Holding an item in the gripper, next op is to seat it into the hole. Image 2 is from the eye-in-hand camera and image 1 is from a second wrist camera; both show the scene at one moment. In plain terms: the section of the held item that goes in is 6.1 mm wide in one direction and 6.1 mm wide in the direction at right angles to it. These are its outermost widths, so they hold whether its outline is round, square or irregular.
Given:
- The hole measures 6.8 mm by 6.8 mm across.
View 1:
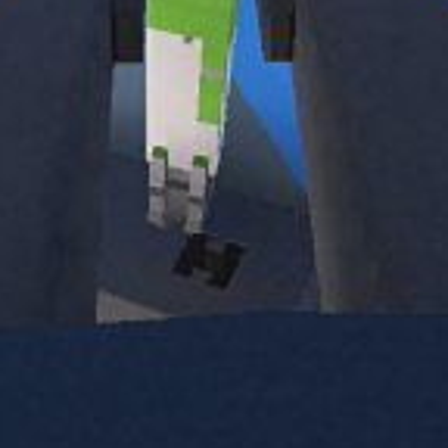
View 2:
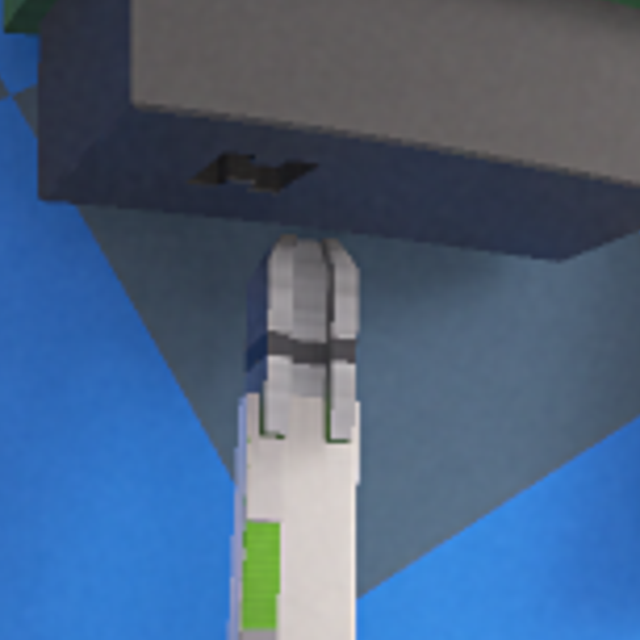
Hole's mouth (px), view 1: (209, 258)
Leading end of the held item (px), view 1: (180, 217)
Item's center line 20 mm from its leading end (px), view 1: (187, 106)
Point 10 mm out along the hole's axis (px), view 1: (209, 207)
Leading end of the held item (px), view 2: (302, 244)
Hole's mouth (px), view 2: (252, 173)
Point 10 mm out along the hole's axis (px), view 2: (255, 314)
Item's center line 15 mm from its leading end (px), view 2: (296, 455)
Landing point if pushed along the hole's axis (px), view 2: (301, 186)
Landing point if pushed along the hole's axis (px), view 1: (180, 239)
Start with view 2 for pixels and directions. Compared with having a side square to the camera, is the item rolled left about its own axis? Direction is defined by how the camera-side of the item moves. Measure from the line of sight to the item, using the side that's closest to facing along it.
No
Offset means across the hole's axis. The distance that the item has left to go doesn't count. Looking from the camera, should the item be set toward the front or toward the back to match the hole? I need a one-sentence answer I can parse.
It should be set toward the front.
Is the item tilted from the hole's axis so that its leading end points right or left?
Right
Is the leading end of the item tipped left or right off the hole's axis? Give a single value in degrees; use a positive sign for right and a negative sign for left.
3
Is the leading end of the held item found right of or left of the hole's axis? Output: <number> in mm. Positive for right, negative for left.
3
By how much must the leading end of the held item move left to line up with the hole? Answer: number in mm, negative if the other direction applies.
3
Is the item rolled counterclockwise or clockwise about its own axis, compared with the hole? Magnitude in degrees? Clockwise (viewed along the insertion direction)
9 degrees counterclockwise
